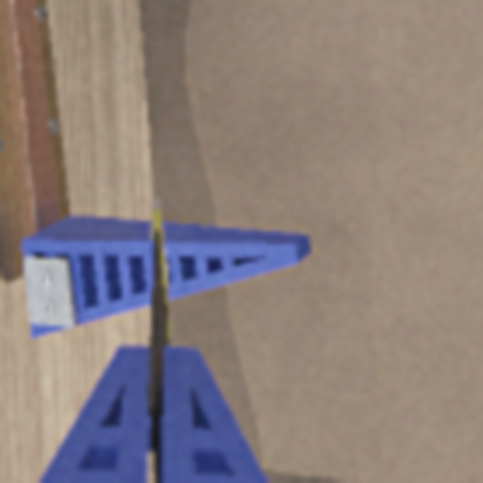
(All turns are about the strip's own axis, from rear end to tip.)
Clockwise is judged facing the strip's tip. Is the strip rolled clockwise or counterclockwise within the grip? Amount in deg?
7° clockwise
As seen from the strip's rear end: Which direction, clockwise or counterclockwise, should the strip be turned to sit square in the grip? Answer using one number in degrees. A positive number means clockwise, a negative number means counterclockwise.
+7
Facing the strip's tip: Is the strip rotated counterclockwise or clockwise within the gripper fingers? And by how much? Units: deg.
7° clockwise
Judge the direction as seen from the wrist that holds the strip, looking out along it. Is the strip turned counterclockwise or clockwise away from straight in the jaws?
counterclockwise
